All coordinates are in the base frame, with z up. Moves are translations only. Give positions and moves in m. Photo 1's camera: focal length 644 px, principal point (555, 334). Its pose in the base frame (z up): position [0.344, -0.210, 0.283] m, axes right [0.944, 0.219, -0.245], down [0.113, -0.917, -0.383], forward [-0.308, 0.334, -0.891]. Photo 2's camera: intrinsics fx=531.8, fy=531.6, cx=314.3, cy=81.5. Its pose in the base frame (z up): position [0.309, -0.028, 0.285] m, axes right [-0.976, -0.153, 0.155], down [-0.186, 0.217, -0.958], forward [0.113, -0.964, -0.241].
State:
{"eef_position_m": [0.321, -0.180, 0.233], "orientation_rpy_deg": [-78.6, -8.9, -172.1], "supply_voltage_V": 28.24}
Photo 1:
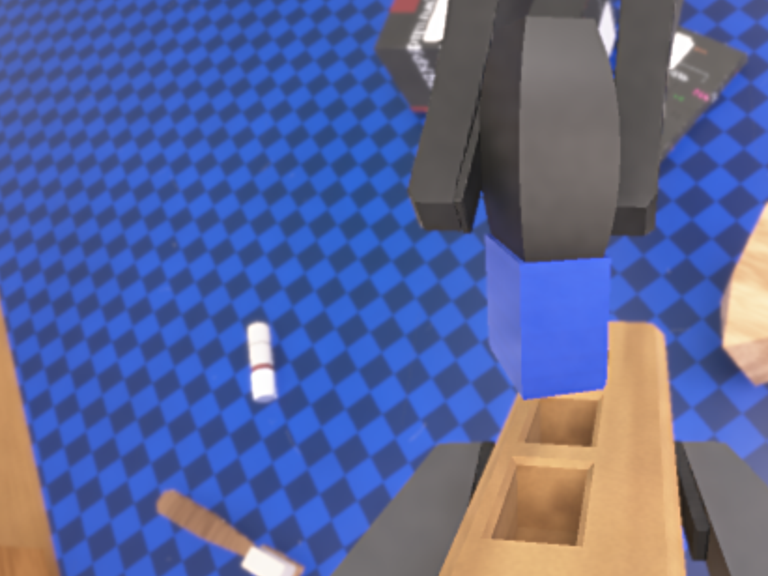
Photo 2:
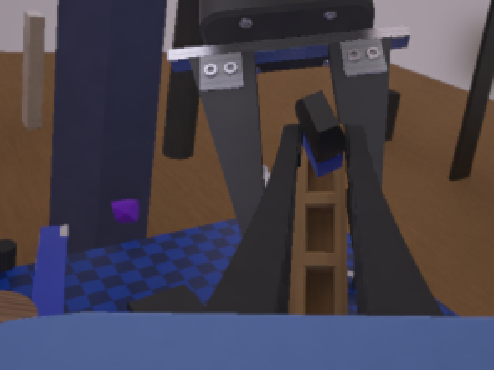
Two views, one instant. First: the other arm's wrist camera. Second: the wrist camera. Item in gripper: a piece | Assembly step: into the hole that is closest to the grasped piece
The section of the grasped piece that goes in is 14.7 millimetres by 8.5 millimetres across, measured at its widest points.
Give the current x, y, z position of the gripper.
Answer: [0.321, -0.180, 0.233]
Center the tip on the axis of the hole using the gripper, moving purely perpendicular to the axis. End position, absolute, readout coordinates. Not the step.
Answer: [0.321, -0.180, 0.233]
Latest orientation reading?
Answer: [-78.6, -8.9, -172.1]
